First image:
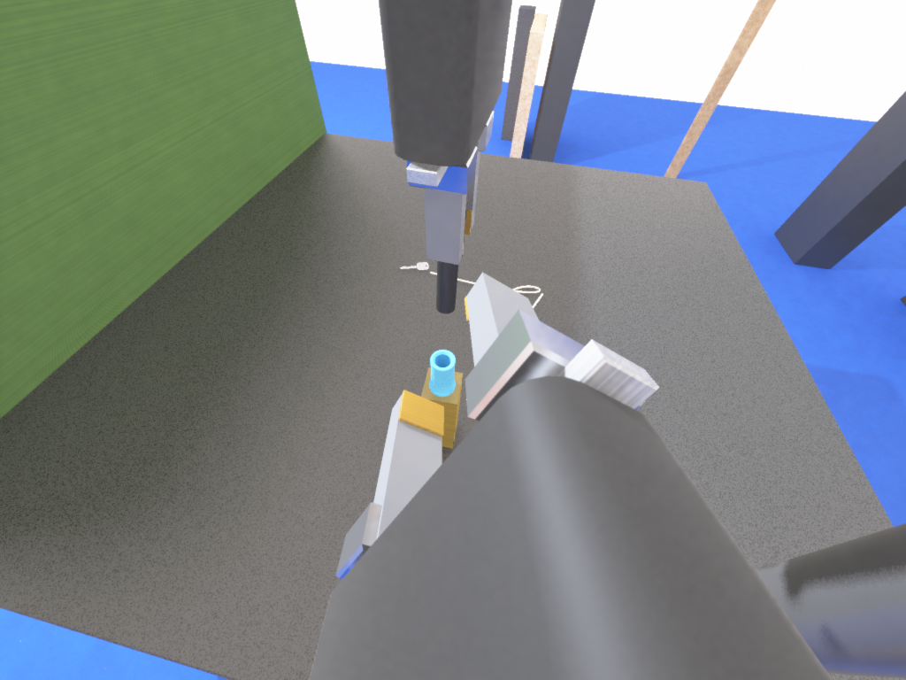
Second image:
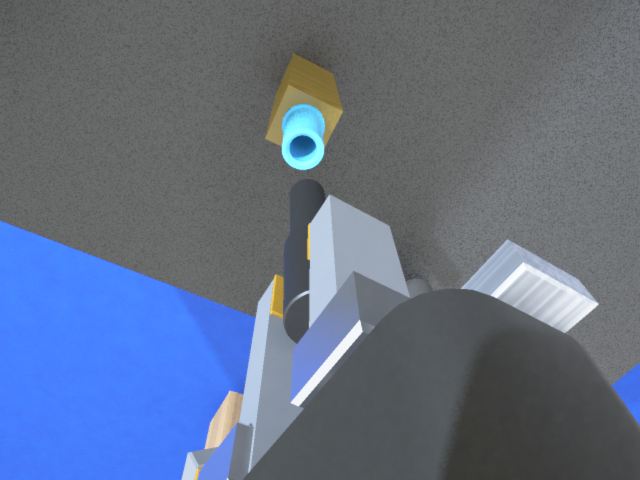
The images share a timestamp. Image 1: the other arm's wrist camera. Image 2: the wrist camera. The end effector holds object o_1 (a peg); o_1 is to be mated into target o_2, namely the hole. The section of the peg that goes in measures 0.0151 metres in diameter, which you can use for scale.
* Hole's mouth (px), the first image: (442, 359)
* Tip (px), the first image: (445, 308)
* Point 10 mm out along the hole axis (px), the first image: (443, 353)
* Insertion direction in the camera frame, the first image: [-0.04, 0.62, 0.79]
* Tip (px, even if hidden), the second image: (307, 194)
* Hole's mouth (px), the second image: (302, 149)
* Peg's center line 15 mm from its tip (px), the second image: (308, 208)
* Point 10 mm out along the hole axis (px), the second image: (302, 156)
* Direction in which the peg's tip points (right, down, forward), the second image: [-0.07, -0.46, 0.89]
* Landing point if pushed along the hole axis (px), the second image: (306, 143)
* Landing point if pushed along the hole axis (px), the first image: (444, 356)
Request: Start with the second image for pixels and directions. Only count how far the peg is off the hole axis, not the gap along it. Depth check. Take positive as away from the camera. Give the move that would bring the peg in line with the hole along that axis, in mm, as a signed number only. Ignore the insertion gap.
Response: +3
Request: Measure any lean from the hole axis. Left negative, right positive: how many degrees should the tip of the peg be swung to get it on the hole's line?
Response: 2°
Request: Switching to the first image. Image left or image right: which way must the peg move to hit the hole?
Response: Image left
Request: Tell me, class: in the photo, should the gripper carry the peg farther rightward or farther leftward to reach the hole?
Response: It should carry it farther leftward.
